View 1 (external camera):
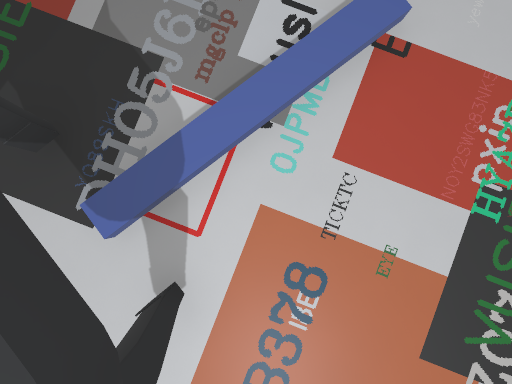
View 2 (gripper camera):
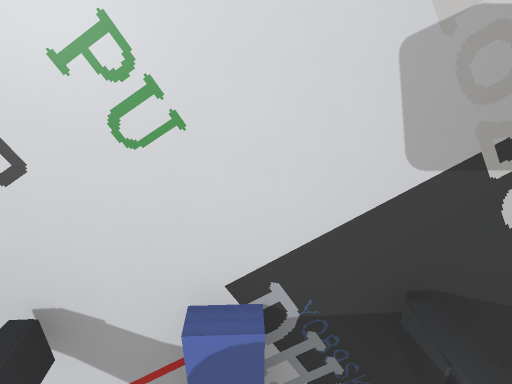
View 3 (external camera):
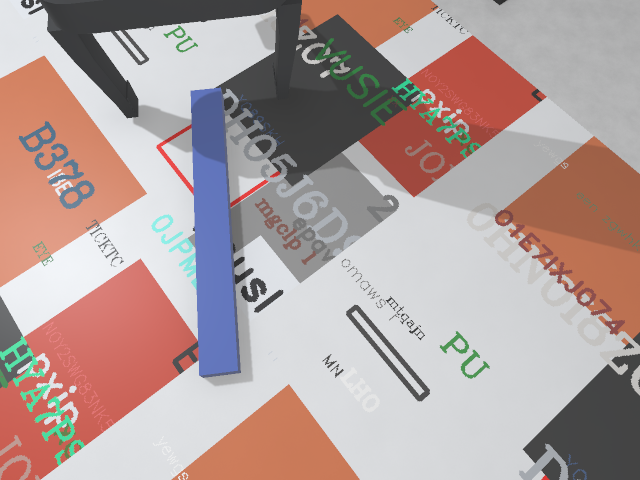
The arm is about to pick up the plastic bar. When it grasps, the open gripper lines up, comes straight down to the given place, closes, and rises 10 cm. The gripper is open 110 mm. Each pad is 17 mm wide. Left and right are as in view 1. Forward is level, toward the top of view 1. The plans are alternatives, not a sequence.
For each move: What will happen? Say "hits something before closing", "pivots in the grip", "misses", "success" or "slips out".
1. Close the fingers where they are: success
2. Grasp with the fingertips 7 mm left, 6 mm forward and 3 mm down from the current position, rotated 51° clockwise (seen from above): slips out
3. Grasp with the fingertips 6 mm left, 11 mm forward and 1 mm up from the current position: success
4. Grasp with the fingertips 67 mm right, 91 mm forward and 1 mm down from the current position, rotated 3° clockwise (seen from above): success
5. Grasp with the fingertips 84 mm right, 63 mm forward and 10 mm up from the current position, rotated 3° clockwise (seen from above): misses
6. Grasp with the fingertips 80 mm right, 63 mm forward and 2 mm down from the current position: success
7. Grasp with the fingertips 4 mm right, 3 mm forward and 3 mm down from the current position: success
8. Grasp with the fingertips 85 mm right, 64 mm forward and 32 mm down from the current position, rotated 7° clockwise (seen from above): hits something before closing
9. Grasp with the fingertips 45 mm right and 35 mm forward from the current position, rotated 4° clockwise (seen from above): success
